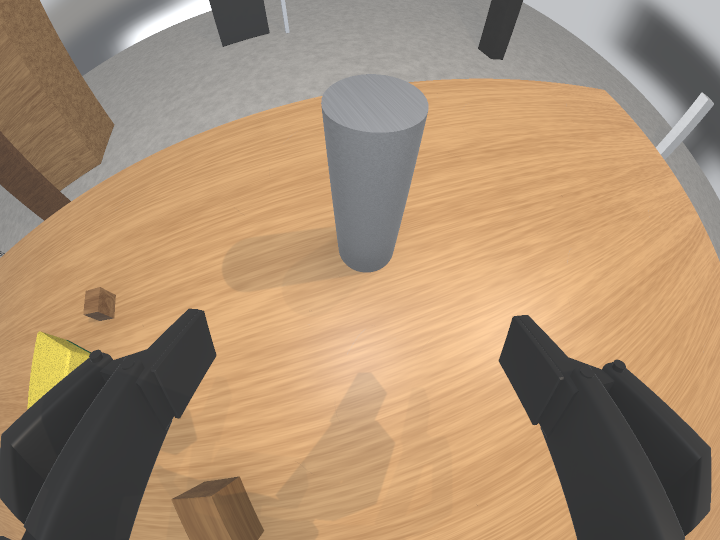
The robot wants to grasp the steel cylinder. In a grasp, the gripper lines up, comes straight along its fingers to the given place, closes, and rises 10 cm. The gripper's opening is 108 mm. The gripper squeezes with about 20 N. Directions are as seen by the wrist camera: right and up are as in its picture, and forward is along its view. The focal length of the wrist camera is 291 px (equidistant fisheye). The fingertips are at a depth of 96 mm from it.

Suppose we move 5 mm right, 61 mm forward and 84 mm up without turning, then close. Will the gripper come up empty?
No.

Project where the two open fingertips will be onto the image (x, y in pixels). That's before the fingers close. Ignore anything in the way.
[273, 166] and [458, 170]

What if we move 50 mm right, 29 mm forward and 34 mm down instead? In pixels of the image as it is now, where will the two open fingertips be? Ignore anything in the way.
[350, 394] and [552, 380]

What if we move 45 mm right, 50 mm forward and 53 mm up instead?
[341, 212] and [530, 222]

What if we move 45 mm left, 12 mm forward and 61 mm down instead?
[163, 435] and [377, 466]

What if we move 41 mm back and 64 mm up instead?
[150, 114] and [566, 120]
